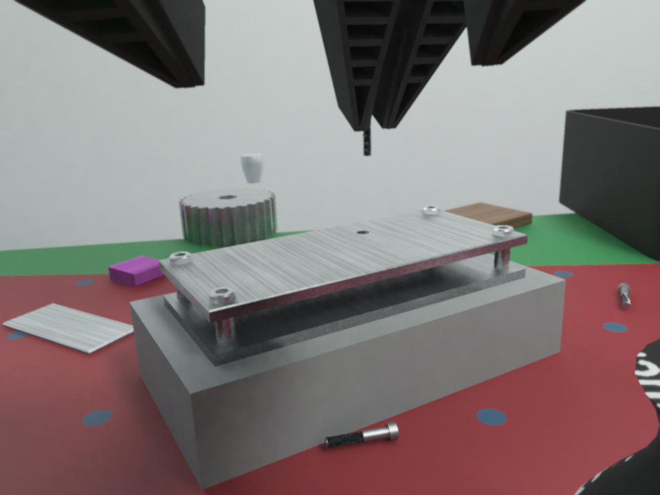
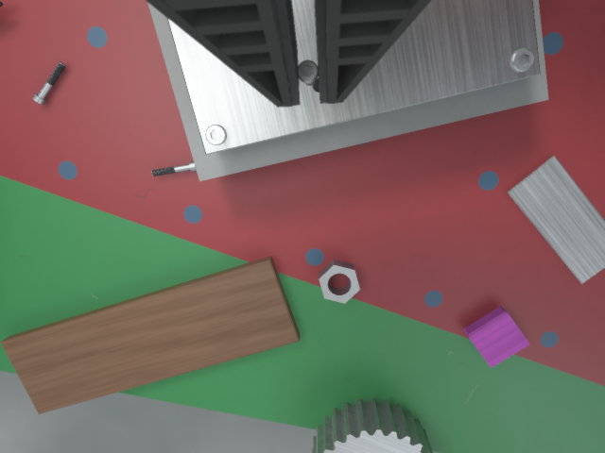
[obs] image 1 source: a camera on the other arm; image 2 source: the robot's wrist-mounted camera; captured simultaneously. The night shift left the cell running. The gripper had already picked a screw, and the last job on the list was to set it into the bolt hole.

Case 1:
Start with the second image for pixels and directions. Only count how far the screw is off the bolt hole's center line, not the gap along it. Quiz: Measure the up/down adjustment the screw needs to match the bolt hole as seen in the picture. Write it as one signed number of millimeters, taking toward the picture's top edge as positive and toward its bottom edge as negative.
+0.9 mm

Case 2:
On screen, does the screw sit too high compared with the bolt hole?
No

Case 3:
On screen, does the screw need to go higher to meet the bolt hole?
Yes

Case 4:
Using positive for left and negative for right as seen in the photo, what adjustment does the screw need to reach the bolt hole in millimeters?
-2.5 mm

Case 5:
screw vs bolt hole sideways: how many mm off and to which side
2.5 mm, left

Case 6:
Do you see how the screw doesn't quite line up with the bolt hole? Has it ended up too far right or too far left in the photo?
It's ended up too far left.
